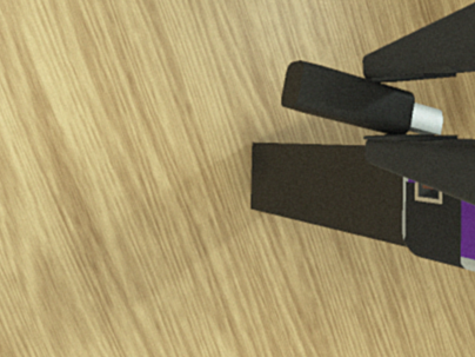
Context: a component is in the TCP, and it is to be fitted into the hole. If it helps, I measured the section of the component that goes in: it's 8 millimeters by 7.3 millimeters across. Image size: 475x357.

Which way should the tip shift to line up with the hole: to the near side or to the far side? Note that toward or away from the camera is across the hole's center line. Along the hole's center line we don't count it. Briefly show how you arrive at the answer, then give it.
Tip at [433, 122], hole at [428, 185]
Gap along the axis ≈ 0.9 mm
Pushed straight in, it lands at [435, 122]
Its miss has a component of 7.4 px to the near side
Scale that way ≈ 2.5 px/mm
Offset = 7.4 / 2.5 = 3.0 mm
Final answer: Far side
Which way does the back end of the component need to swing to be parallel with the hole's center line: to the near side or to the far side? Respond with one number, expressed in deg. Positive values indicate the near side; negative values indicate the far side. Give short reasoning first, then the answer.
Tip at [433, 122]
30 mm back along its center line: [351, 100]
If it were straight, that would be at [354, 118]
The difference has a component of 4.3 px to the far side
At about 2.3 px/mm, that's 4.3 / 2.3 = 1.9 mm
Its back end leans asin(1.9 / 30) = 4° that way, so its tip points to the near side
Final answer: 4
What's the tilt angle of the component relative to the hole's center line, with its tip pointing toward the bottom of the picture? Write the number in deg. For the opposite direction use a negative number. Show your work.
Tip at [433, 122]
30 mm back along its center line: [351, 100]
If it were straight, that would be at [354, 118]
The difference has a component of 18.9 px toward the top of the picture
At about 3.61 px/mm, that's 18.9 / 3.61 = 5.2 mm
Its back end leans asin(5.2 / 30) = 10° that way, so its tip points toward the bottom of the picture
Final answer: 10
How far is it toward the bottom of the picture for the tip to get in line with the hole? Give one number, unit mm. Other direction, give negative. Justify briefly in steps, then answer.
Tip at [433, 122], hole at [428, 185]
Gap along the axis ≈ 0.9 mm
Pushed straight in, it lands at [435, 122]
Its miss has a component of 62.5 px toward the top of the picture
Scale that way ≈ 3.32 px/mm
Offset = 62.5 / 3.32 = 18.8 mm
Final answer: 18.8
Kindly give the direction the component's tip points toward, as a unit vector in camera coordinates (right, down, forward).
[0.89, 0.21, 0.41]
